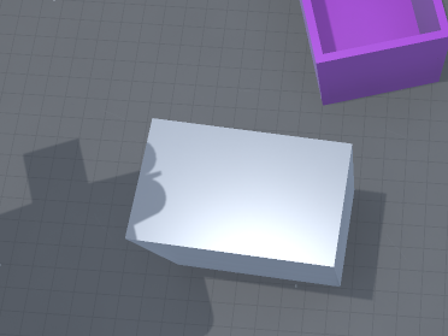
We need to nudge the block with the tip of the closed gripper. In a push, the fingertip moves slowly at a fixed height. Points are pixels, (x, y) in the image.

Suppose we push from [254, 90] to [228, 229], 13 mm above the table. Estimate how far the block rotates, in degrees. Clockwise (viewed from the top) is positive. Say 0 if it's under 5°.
-61
